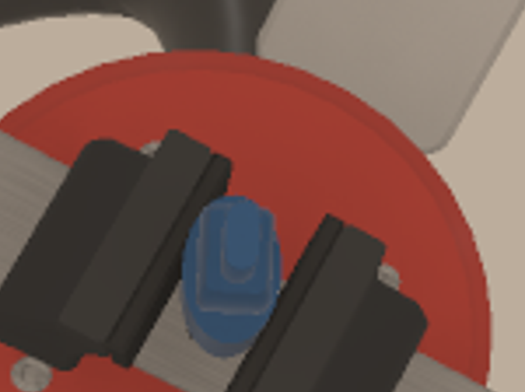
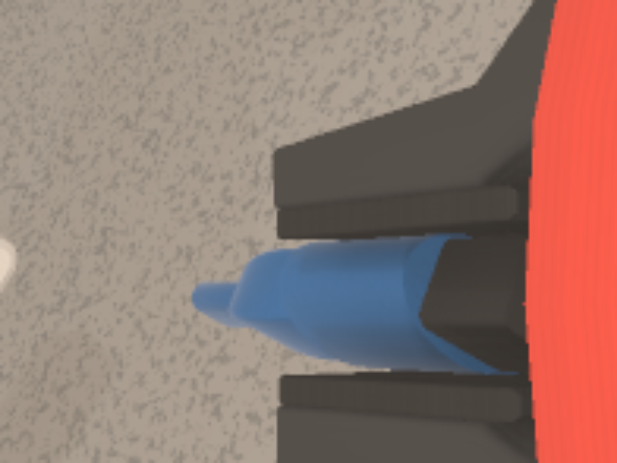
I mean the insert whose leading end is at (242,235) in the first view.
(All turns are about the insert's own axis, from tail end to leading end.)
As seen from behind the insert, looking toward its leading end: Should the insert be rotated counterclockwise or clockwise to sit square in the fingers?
Counterclockwise
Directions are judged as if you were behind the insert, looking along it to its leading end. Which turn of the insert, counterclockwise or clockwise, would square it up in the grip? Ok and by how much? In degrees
25 degrees counterclockwise
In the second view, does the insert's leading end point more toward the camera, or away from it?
Away
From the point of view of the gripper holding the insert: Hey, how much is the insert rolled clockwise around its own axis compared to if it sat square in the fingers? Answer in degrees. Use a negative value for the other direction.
25
